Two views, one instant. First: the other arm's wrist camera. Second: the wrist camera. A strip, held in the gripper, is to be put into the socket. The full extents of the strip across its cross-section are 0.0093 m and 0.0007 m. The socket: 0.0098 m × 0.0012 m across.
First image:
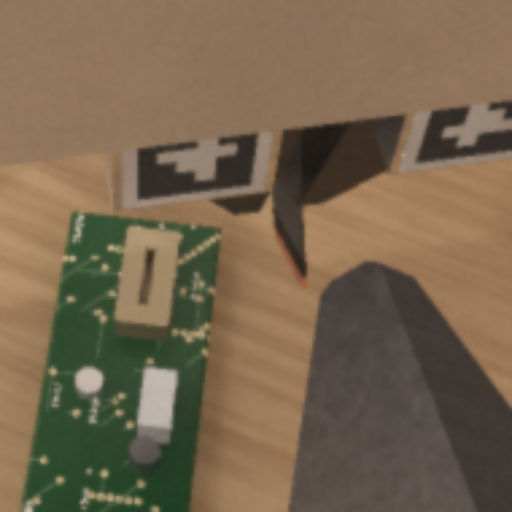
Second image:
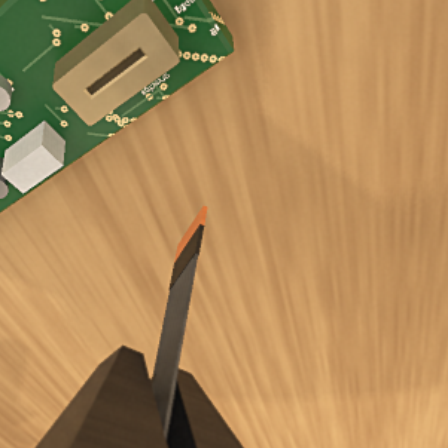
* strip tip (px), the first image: (291, 262)
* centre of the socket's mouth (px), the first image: (147, 275)
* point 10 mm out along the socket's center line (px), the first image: (148, 242)
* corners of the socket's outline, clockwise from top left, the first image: (147, 247), (155, 248), (147, 303), (139, 302)
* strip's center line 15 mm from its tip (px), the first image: (288, 217)
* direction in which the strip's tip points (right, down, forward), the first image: [0.12, 0.37, 0.92]
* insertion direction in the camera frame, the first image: [-0.02, 0.46, 0.89]
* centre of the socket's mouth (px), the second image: (114, 73)
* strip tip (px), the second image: (192, 226)
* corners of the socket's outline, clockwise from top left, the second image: (85, 90), (139, 49), (145, 56), (91, 96)
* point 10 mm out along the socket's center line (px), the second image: (112, 120)
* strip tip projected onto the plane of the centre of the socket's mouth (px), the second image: (189, 176)
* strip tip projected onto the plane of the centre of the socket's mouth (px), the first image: (283, 299)

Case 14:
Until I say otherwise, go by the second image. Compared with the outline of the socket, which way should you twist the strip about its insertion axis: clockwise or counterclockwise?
Twist it clockwise.

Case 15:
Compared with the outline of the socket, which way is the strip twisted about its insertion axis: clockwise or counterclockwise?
It's twisted counterclockwise.

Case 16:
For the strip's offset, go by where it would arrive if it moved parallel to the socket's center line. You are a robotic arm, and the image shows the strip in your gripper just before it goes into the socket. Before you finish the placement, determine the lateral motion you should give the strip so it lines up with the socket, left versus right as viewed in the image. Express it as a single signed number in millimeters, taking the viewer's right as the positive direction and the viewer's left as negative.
-11 mm

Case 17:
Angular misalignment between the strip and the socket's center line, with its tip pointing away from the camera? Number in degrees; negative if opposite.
+2

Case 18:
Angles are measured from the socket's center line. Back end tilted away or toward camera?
toward

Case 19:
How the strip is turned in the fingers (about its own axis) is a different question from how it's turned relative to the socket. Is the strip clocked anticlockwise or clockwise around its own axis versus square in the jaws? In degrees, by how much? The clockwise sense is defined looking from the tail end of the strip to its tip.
15° anticlockwise

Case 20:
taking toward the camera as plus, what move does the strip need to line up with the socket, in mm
+18 mm

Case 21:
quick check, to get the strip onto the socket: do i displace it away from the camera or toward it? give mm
toward the camera, 18 mm
